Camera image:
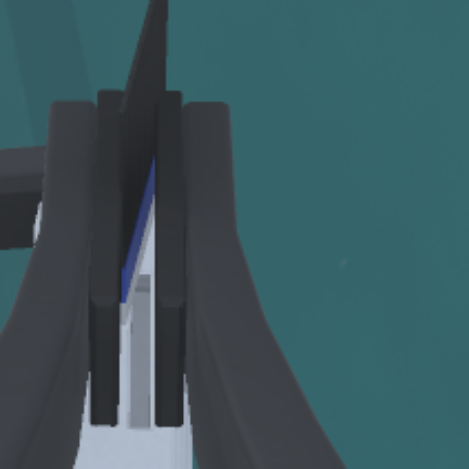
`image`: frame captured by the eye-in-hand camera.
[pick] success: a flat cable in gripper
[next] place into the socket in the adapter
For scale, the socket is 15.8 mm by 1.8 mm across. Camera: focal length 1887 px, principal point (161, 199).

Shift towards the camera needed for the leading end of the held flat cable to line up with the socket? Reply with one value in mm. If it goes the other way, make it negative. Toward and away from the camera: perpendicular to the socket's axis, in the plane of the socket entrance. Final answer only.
0.6
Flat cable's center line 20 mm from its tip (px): (143, 123)
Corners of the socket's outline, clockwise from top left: (131, 273), (150, 273), (149, 426), (129, 426)
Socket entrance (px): (140, 348)
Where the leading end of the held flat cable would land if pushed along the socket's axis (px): (140, 342)
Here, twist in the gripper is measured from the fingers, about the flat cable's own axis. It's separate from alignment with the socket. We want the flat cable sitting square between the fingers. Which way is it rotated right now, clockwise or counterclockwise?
Right now it's rotated clockwise, by 12.5°.
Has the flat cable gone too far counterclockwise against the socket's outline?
No
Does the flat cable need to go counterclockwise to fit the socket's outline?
Yes
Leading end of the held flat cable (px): (141, 249)
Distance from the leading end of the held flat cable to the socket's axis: 0.6 mm
